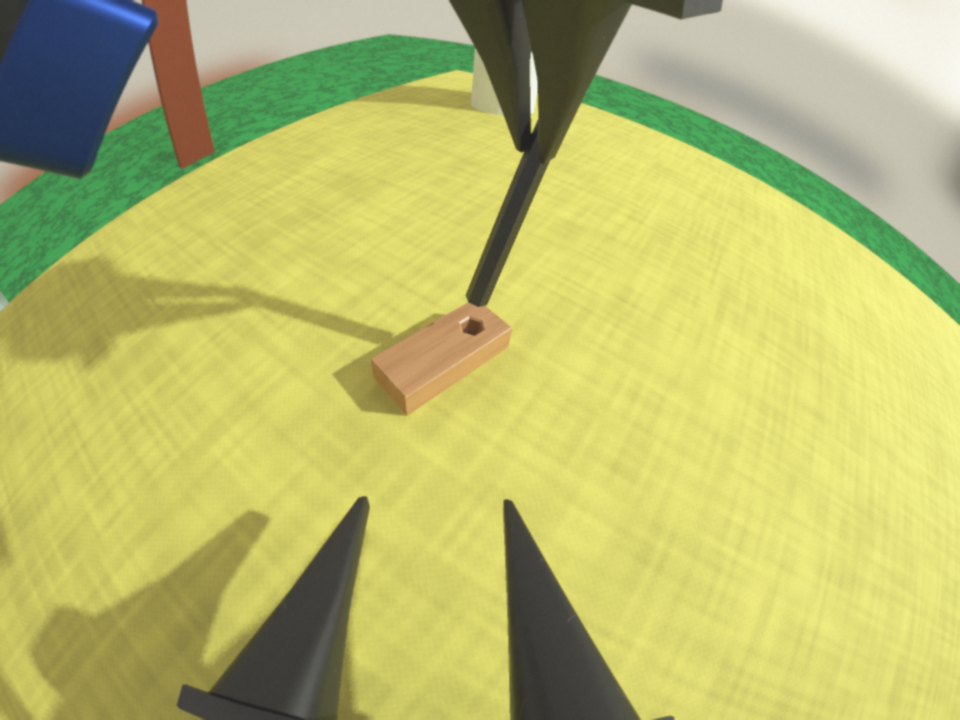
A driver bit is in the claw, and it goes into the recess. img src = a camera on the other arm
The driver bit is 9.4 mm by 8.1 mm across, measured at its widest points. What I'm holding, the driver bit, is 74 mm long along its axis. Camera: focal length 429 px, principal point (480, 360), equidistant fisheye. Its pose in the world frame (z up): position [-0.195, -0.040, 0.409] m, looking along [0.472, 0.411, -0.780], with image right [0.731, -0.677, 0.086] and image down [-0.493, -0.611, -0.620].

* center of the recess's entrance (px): (471, 325)
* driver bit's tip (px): (475, 301)
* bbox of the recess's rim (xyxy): [460, 317, 482, 334]
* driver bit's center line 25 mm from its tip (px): (499, 244)
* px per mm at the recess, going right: 2.4
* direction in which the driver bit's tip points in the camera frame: [-0.34, 0.76, 0.55]
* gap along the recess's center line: 15 mm
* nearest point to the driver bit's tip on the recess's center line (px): (474, 300)
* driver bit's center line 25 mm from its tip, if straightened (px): (481, 250)
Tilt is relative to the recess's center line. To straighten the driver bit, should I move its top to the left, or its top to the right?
Top to the left
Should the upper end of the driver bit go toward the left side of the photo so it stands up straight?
Yes
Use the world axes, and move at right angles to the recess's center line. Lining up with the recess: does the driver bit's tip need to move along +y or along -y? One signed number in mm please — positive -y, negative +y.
-1
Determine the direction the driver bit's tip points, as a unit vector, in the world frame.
[-0.36, 0.00, -0.93]
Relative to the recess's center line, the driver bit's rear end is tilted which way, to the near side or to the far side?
far side
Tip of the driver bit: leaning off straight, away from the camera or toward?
Toward
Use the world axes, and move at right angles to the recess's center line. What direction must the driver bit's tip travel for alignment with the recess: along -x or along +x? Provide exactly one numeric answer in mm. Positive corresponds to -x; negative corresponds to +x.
0
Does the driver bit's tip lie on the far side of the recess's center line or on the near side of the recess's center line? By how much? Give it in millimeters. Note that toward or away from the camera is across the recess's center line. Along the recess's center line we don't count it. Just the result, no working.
1 mm to the near side
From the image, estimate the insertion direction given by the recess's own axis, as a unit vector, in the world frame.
[0.00, 0.00, -1.00]
